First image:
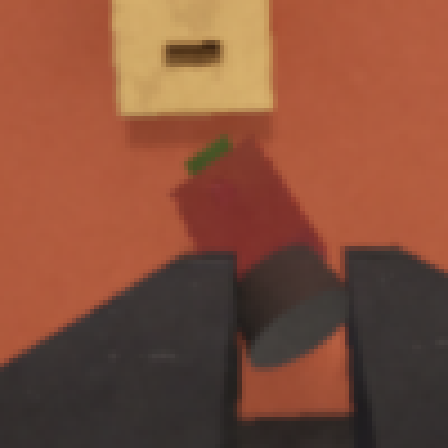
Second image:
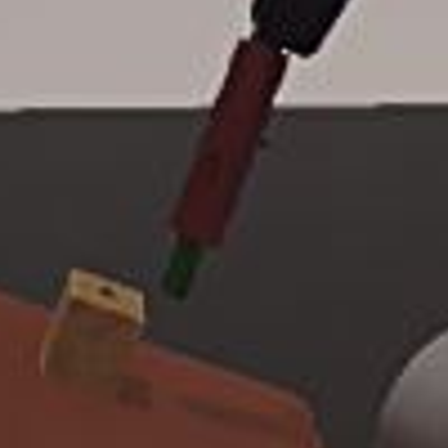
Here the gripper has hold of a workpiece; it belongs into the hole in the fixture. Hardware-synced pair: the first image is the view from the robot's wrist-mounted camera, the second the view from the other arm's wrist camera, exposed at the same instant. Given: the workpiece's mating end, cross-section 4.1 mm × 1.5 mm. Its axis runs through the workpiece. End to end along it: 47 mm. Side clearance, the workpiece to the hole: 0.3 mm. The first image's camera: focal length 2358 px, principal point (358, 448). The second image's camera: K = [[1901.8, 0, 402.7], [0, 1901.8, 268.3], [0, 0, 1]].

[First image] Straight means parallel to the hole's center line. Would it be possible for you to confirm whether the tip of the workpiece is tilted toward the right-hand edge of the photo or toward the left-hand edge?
It is tilted toward the left-hand edge.
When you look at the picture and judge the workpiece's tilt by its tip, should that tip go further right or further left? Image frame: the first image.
The tip should go further right.
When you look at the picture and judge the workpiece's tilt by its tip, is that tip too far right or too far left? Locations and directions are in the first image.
The tip is too far left.
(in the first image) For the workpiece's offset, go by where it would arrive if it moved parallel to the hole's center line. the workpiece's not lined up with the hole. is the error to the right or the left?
to the right
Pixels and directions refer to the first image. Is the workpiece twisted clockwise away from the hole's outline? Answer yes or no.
No
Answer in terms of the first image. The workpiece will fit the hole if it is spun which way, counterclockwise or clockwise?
clockwise
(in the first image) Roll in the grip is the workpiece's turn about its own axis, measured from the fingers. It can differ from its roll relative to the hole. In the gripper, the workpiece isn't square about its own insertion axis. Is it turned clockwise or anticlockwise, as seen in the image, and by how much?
anticlockwise, 31°
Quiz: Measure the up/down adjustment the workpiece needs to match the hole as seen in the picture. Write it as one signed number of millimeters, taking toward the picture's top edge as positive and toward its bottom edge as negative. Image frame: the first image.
+7.8 mm
